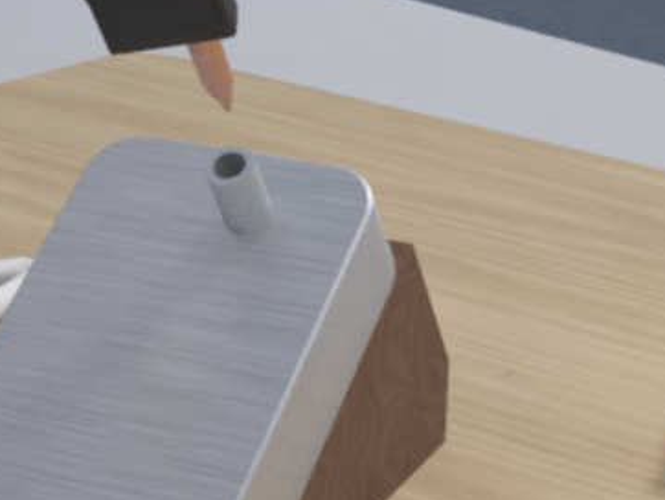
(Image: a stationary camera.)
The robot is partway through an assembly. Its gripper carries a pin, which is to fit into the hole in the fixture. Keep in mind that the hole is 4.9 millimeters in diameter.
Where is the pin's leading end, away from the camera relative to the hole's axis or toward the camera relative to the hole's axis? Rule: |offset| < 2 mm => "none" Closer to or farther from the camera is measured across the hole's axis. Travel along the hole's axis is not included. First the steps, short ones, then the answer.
Tip at (228, 110), hole at (229, 165)
Gap along the axis ≈ 11.6 mm
Pushed straight in, it lands at (249, 163)
Its miss has a component of 5.1 px toward the camera
Scale that way ≈ 5.11 px/mm
Offset = 5.1 / 5.11 = 1.0 mm
Final answer: none
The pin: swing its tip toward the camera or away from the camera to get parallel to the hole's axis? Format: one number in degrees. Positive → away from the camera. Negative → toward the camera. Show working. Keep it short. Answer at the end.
If it were straight, the pin would be seen about 44° from end-on
It's seen about 42° from end-on
Its rear end leans 44 - 42 = 2° toward the camera, so its tip points away from the camera
Final answer: -2
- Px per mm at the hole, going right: 7.0
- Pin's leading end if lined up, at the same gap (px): (208, 112)
